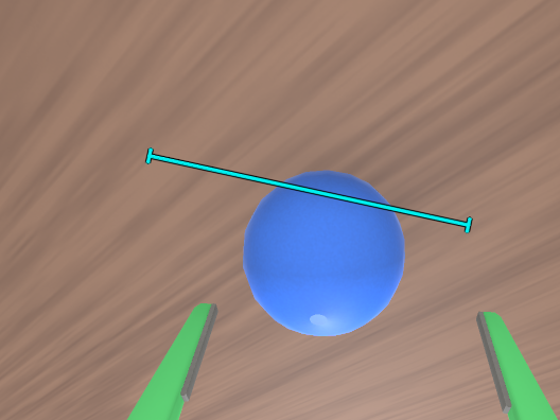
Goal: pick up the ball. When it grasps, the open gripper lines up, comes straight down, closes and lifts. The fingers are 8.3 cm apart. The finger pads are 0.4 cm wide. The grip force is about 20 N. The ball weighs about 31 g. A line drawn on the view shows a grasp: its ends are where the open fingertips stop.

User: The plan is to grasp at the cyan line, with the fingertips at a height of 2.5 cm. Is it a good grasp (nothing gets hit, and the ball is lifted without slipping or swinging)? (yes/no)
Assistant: no
